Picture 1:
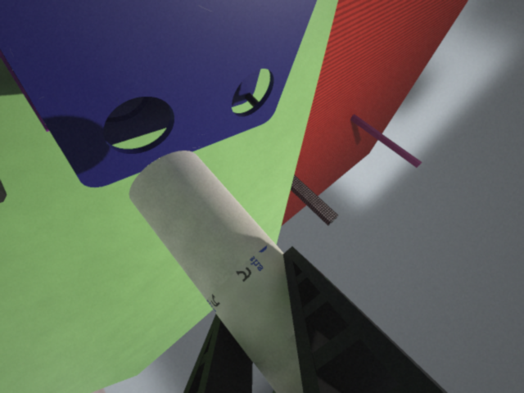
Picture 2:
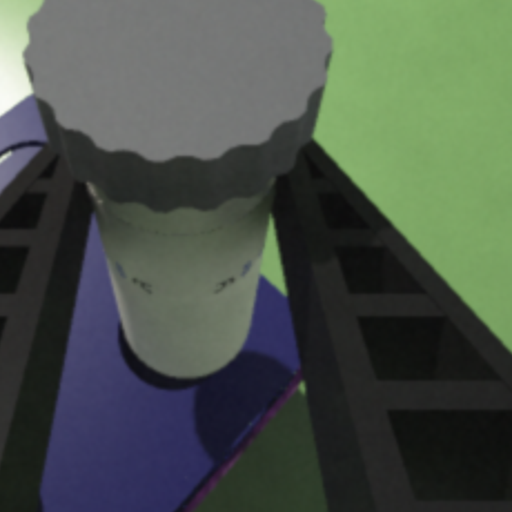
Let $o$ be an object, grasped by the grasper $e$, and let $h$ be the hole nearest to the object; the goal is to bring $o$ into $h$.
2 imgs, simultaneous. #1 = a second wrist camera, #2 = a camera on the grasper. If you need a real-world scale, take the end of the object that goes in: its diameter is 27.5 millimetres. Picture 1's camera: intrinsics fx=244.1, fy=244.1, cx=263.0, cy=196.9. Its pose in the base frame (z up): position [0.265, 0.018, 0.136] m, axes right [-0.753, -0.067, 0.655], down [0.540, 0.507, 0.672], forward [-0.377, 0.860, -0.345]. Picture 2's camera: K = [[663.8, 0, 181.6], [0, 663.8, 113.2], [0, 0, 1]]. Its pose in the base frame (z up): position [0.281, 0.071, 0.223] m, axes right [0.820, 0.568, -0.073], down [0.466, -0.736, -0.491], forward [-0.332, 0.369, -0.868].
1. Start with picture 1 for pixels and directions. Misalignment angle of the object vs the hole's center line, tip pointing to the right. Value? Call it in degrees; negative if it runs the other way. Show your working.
Tip at (165, 177)
50 mm back along its center line: (256, 288)
If it were straight, that would be at (251, 292)
The difference has a component of 6.9 px to the right
At about 3.31 px/mm, that's 6.9 / 3.31 = 2.1 mm
Its rear end leans asin(2.1 / 50) = 2° that way, so its tip points to the left
So: -2
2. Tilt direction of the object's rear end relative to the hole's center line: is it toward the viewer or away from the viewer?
Away
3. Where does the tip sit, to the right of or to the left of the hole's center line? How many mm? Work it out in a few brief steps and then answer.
Tip at (165, 177), hole at (142, 127)
Gap along the axis ≈ 25.9 mm
Pushed straight in, it lands at (130, 130)
Its miss has a component of 11.0 px to the left
Scale that way ≈ 2.63 px/mm
Offset = 11.0 / 2.63 = 4.2 mm
So: Left, 4.2 mm
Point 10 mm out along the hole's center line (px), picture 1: (155, 144)
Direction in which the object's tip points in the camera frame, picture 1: [-0.66, -0.72, 0.21]
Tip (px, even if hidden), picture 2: (186, 312)
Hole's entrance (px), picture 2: (173, 331)
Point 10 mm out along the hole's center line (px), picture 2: (173, 319)
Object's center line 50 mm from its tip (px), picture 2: (182, 196)
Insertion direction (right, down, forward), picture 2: [0.00, 0.55, 0.83]
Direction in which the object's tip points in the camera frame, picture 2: [0.02, 0.60, 0.80]
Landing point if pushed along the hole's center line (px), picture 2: (185, 344)
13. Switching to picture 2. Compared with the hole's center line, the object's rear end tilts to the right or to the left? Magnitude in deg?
Left, 1°
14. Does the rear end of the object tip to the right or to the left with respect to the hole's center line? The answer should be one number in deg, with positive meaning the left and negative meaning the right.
1
